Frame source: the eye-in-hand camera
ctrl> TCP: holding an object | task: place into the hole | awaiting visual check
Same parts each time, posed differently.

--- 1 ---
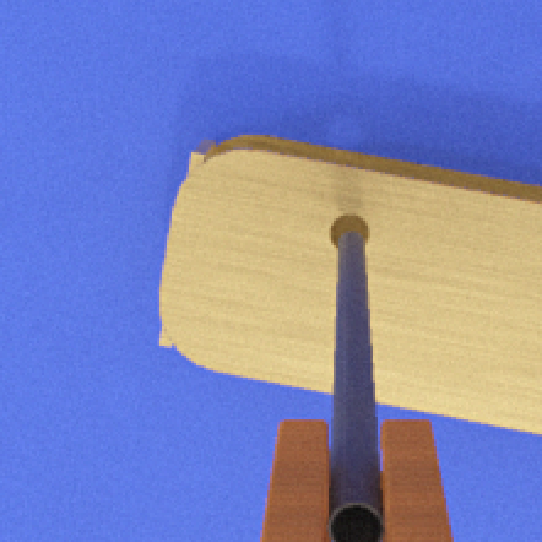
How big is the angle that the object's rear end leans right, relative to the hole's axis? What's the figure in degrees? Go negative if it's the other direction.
0
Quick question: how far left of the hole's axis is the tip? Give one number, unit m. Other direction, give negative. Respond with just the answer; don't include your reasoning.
-0.0004
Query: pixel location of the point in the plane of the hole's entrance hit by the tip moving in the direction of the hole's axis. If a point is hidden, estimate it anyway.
[351, 234]

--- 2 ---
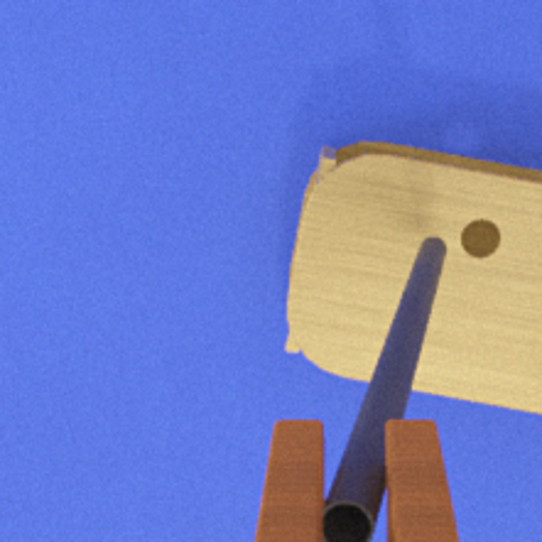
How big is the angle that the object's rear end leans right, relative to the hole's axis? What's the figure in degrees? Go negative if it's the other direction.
-8
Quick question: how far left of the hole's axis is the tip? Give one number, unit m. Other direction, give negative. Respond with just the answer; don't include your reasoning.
0.0122
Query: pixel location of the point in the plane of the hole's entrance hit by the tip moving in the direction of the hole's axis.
[427, 237]

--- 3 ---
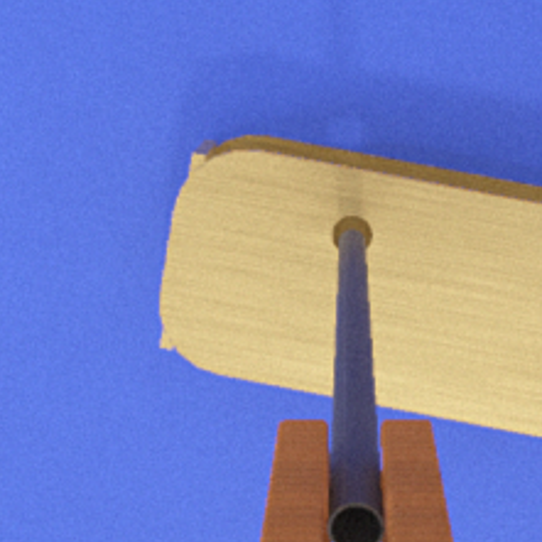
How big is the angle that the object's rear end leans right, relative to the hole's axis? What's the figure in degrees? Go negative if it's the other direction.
0
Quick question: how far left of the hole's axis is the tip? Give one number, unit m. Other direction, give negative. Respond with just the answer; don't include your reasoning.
0.0000
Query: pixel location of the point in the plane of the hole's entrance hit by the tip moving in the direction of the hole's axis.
[352, 235]

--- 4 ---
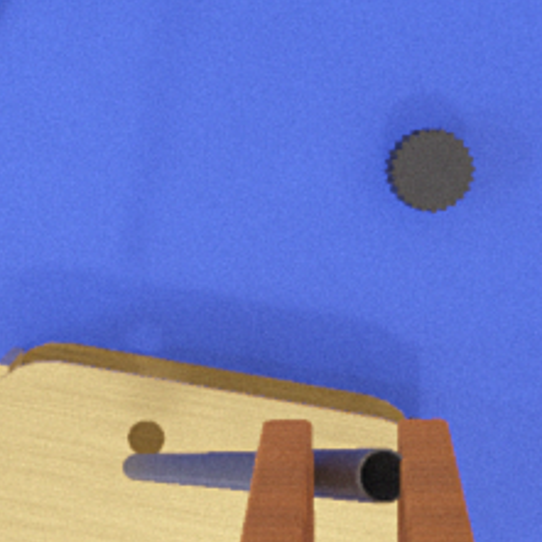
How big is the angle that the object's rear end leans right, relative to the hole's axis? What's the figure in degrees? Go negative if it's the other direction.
12
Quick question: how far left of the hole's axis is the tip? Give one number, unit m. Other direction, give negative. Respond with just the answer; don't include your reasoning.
0.0009
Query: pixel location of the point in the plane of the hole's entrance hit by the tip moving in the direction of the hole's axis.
[142, 436]

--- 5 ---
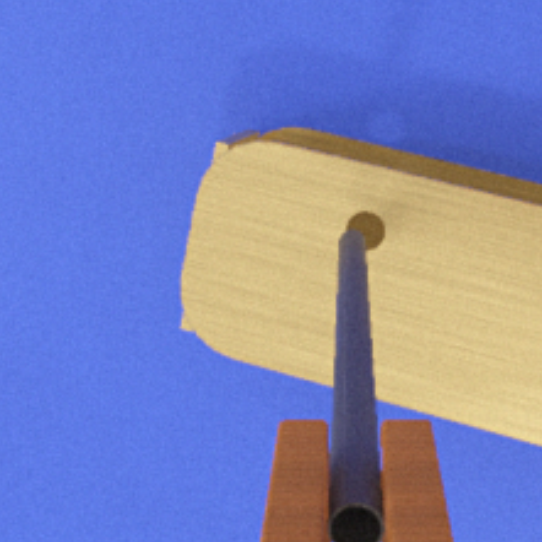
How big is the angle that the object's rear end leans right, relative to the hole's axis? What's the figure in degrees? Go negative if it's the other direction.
11
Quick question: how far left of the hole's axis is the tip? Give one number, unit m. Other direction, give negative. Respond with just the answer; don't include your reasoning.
0.0008
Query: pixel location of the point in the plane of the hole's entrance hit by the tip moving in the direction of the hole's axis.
[362, 233]

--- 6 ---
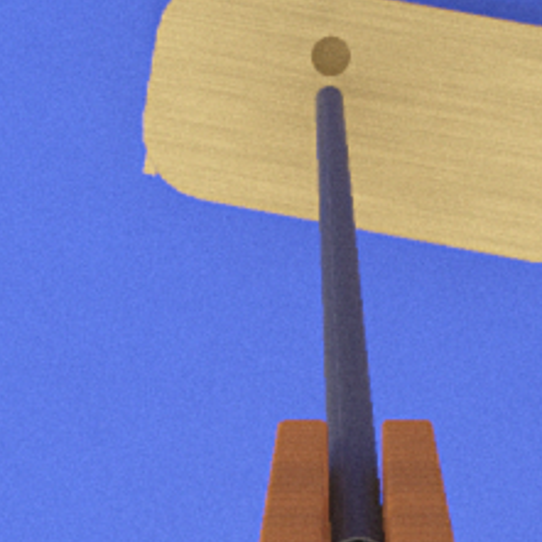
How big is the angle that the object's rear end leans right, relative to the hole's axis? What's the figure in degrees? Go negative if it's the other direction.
2
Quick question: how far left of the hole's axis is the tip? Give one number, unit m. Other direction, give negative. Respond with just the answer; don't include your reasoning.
-0.0002
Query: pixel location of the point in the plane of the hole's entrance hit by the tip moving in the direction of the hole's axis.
[330, 90]

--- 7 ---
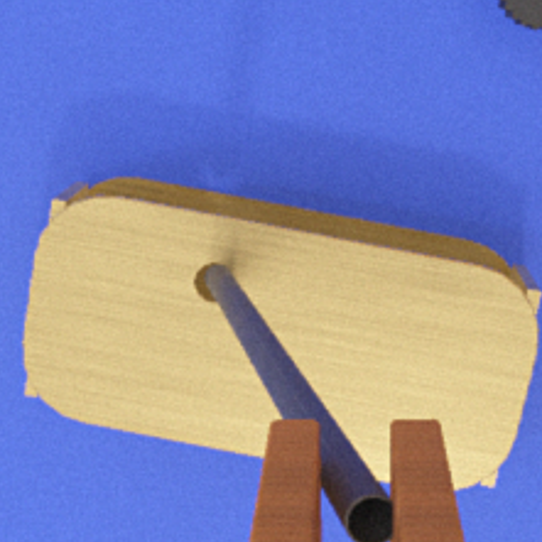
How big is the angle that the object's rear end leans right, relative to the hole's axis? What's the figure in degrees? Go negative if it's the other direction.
11
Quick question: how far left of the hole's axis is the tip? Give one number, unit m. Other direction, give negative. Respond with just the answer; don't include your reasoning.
-0.0009
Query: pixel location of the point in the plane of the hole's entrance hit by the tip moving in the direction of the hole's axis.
[218, 276]
